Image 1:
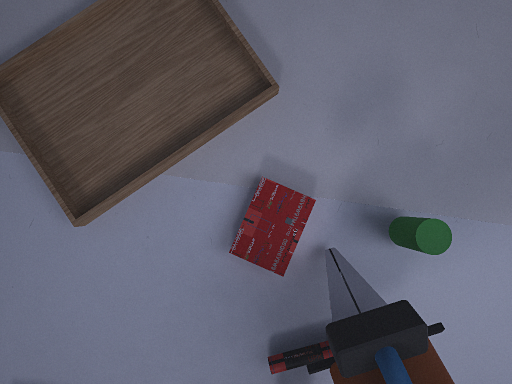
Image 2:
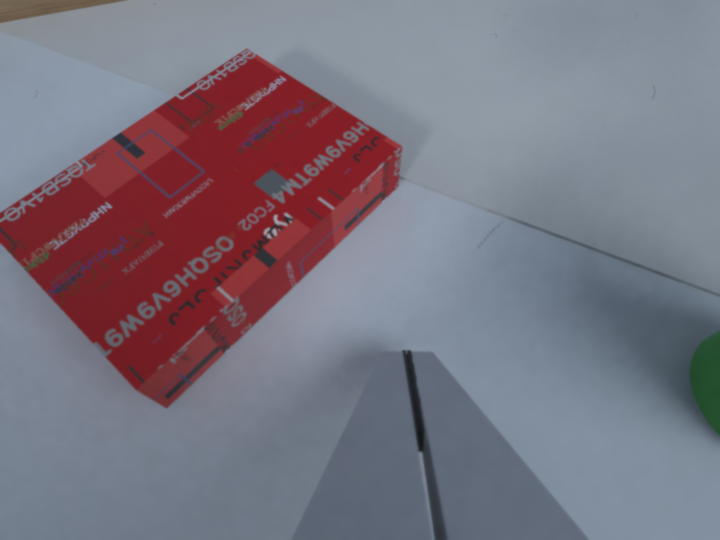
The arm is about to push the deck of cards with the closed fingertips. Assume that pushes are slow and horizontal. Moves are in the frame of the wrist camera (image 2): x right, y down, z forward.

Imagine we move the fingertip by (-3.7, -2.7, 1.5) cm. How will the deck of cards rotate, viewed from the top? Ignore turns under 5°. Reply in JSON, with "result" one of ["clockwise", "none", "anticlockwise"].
{"result": "none"}

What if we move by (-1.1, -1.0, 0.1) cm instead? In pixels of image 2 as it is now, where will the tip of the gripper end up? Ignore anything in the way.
(358, 311)

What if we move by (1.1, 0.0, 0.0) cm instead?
(455, 358)
